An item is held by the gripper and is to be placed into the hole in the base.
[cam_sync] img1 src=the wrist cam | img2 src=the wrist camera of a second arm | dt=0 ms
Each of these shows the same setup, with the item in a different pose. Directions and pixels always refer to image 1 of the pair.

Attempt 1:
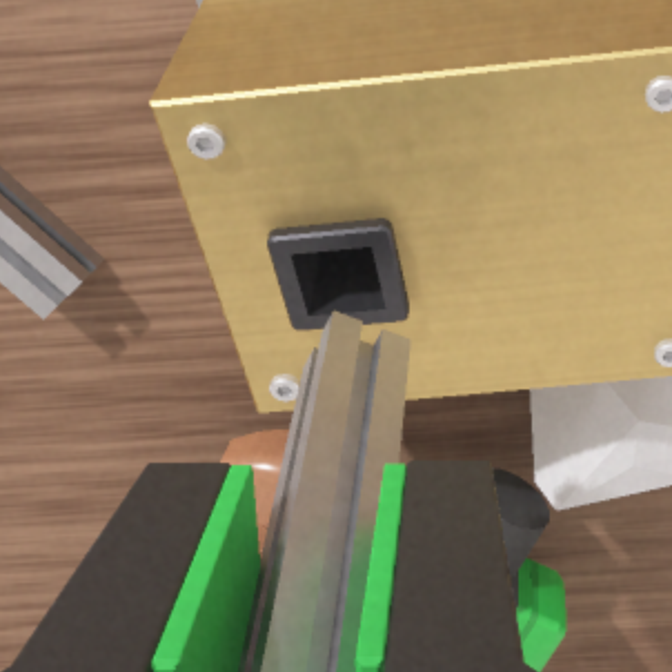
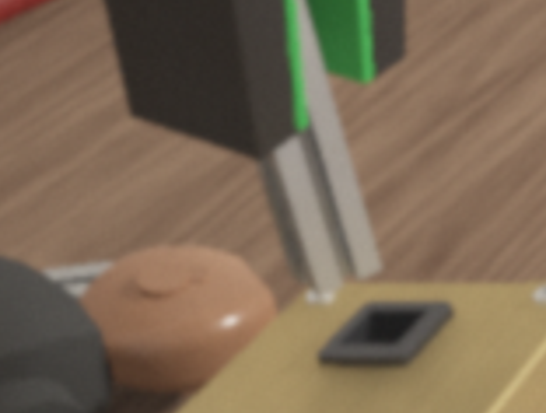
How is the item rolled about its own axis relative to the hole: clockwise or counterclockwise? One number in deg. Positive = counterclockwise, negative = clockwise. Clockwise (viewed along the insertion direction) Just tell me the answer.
-33
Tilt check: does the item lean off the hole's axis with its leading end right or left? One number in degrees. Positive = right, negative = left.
+1

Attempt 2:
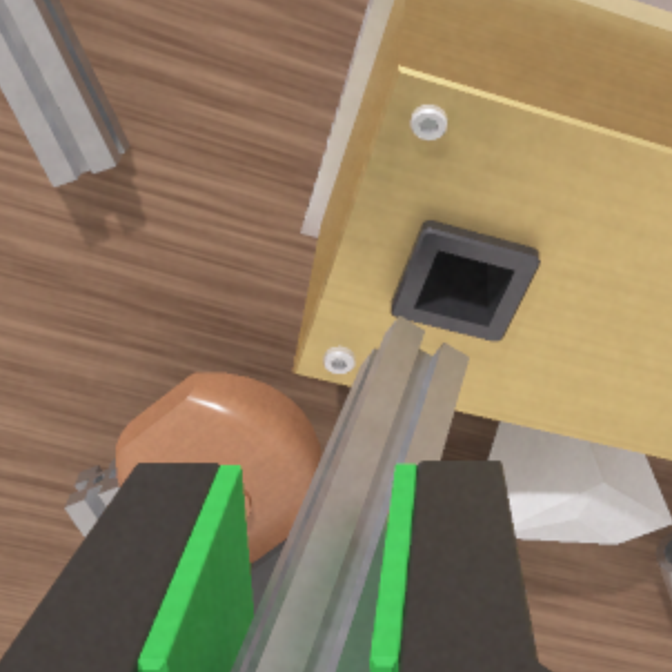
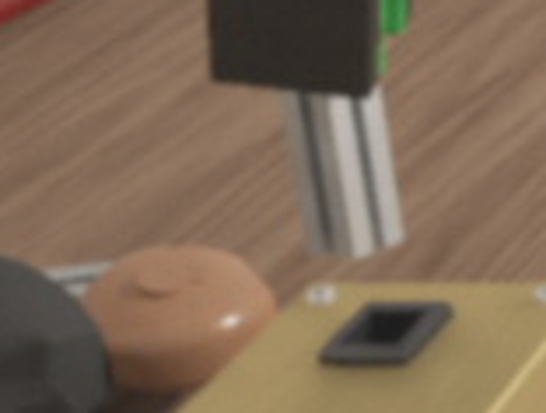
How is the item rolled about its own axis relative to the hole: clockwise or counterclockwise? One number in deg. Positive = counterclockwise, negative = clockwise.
-12
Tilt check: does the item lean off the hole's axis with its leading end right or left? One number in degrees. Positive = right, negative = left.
+11
